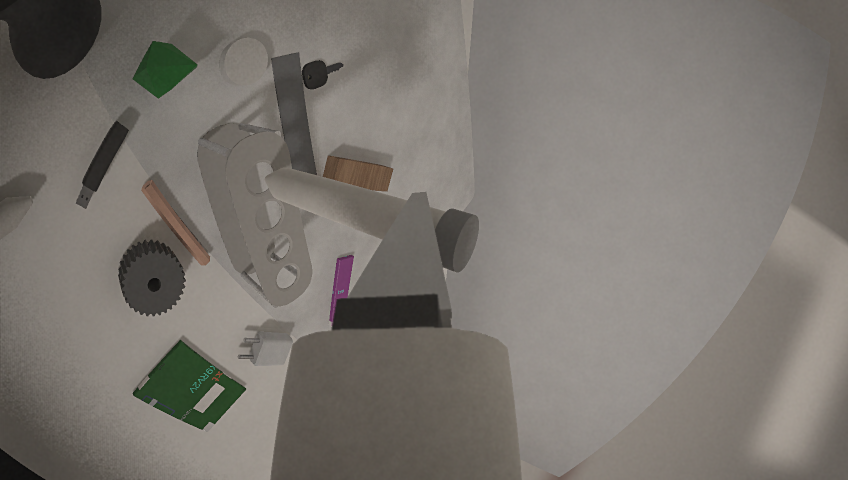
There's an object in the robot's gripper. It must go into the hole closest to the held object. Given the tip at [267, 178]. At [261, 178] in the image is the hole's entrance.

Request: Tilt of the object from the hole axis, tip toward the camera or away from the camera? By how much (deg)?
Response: 1° toward
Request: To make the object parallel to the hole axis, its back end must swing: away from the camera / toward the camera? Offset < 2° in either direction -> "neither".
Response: neither
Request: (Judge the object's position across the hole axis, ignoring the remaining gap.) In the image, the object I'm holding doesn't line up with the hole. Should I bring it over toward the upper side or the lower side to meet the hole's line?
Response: lower
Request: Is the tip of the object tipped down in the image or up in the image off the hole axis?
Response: Down
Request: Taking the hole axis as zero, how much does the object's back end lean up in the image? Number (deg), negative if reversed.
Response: +4
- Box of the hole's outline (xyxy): [247, 162, 274, 193]
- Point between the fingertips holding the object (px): [423, 222]
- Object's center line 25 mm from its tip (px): [293, 187]
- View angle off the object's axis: 34°
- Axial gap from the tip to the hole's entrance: 6 mm
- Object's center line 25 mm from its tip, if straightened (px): [291, 189]
